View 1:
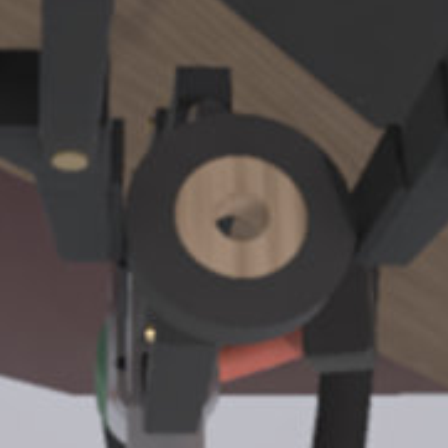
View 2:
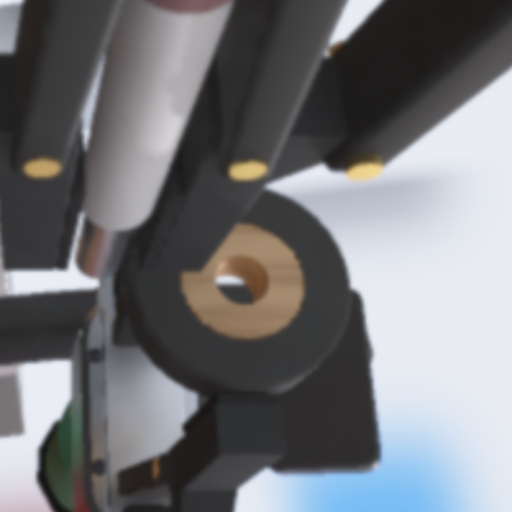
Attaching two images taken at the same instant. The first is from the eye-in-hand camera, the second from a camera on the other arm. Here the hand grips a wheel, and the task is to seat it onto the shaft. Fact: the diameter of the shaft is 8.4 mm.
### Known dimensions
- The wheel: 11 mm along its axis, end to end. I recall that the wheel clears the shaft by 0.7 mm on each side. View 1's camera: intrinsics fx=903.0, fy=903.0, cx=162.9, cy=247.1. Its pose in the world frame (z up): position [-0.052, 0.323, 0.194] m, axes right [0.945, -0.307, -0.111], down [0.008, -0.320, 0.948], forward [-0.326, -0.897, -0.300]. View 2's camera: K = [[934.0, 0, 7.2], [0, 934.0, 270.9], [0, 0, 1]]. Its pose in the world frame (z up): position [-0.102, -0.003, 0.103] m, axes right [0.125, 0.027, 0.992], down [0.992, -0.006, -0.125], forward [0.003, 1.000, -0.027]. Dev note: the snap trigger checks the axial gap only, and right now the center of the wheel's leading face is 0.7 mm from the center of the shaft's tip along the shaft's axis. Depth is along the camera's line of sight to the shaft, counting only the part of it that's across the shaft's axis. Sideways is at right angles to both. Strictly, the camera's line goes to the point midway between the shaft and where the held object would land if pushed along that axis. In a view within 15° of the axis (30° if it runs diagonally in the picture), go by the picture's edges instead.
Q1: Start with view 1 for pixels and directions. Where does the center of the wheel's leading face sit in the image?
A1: (232, 239)

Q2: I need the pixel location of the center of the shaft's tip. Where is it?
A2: (211, 114)

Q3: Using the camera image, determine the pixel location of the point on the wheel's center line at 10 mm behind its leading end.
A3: (240, 218)

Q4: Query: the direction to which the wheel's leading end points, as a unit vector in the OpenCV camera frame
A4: [-0.06, 0.36, 0.93]

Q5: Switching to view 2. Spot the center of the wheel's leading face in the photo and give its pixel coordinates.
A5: (242, 279)

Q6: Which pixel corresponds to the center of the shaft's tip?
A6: (96, 260)

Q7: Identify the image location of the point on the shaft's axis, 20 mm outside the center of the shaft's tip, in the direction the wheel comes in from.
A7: (85, 297)

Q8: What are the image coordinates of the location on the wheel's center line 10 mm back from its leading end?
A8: (230, 297)

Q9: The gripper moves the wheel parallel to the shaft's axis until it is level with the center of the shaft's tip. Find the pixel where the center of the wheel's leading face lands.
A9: (243, 278)

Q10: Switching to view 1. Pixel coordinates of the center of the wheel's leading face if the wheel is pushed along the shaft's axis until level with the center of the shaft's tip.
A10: (232, 241)

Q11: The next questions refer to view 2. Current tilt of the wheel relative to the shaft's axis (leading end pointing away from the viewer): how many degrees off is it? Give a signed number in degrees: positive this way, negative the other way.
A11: -1.5

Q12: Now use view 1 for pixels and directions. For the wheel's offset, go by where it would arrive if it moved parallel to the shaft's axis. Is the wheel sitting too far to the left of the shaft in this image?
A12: No

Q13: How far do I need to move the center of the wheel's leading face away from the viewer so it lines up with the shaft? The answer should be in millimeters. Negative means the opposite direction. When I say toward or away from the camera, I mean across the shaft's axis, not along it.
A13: 25

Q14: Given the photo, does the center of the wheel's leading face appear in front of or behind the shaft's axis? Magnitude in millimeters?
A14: In front, 25 mm
